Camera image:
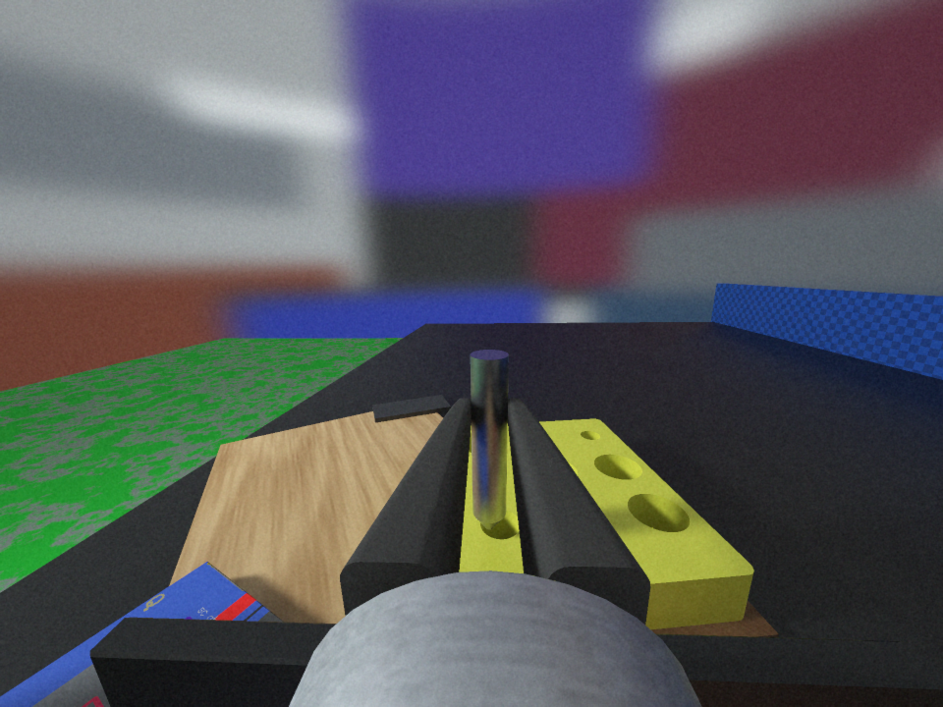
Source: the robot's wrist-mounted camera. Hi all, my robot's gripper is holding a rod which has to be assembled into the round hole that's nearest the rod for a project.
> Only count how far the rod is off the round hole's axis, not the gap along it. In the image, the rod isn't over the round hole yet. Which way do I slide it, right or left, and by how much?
Right, 5.8 mm

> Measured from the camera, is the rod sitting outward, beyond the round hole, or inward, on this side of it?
Inward

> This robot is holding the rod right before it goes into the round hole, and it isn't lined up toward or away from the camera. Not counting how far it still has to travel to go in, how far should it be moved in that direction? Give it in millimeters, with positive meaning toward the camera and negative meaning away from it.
-9.0 mm

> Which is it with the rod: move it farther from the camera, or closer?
Move it farther from the camera, 9.0 mm.
